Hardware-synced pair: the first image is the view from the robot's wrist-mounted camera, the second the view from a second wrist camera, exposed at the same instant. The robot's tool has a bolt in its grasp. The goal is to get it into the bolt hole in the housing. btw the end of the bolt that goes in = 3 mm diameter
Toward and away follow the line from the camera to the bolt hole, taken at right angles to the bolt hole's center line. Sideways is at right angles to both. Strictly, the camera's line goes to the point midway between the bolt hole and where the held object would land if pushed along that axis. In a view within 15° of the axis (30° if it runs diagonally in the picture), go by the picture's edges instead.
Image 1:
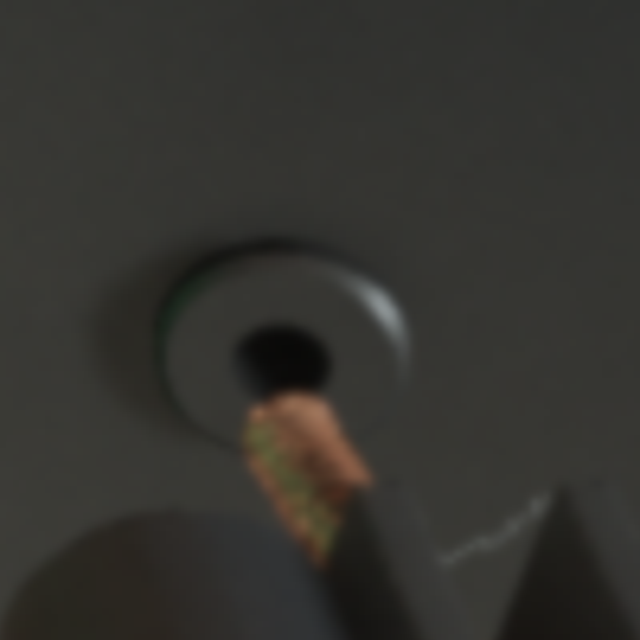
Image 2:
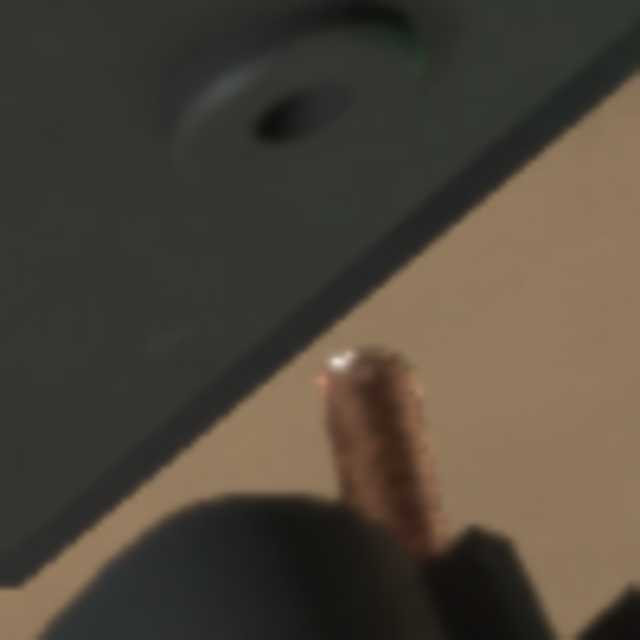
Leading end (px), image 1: [286, 432]
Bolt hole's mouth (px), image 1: [281, 364]
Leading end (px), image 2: [364, 373]
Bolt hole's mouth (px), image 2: [302, 113]
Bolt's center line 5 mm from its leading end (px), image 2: [390, 505]
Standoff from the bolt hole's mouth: 8 mm
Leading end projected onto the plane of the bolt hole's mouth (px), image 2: [257, 158]
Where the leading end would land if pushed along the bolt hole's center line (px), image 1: [284, 301]

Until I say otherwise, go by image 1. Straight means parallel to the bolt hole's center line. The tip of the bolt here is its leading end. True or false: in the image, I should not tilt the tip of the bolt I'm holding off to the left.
True

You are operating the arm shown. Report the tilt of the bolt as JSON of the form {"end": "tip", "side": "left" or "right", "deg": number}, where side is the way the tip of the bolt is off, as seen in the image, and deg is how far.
{"end": "tip", "side": "left", "deg": 18}

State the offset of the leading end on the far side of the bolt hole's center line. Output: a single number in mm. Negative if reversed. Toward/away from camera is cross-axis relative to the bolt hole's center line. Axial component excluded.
-3

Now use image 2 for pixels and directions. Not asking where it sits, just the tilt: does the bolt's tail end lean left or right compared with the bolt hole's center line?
Left

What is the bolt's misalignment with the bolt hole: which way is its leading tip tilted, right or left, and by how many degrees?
Right, 12 degrees
